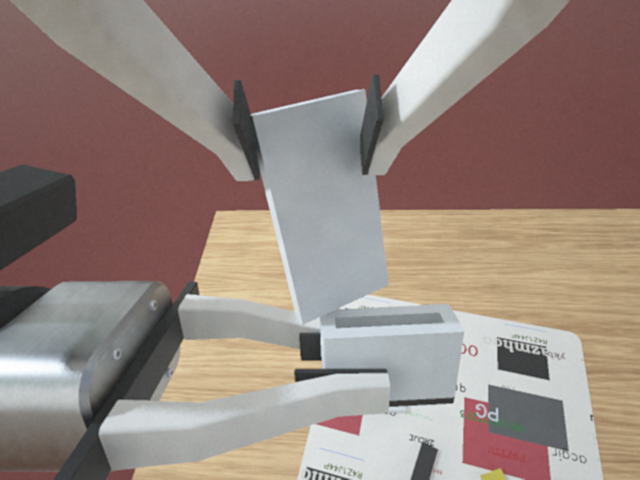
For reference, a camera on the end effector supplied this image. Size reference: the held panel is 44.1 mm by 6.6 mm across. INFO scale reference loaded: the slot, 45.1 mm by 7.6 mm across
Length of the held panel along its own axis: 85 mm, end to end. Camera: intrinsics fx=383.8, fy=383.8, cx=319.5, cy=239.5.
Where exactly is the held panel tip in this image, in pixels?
[344, 301]

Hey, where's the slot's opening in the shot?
[388, 320]

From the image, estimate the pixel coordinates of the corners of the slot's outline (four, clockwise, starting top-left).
[334, 317], [439, 312], [445, 323], [335, 328]

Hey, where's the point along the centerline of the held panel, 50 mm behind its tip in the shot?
[324, 194]

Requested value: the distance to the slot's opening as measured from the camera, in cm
16.7 cm

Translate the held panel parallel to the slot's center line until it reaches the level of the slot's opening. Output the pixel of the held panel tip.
[344, 307]

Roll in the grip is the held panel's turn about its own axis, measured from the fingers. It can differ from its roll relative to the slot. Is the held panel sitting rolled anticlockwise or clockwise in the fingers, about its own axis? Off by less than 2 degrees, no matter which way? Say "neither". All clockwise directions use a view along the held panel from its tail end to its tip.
anticlockwise

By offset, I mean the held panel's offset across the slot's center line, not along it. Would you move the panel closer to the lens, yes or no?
Yes

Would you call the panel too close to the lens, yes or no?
No

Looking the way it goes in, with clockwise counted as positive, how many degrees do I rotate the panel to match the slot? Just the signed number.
+26

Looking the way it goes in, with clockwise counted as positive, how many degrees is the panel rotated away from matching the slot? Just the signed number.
-26

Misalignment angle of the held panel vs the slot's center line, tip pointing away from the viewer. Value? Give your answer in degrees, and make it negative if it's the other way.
1

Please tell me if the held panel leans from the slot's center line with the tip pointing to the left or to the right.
right

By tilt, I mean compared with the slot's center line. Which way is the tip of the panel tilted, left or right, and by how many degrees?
Right, 8 degrees
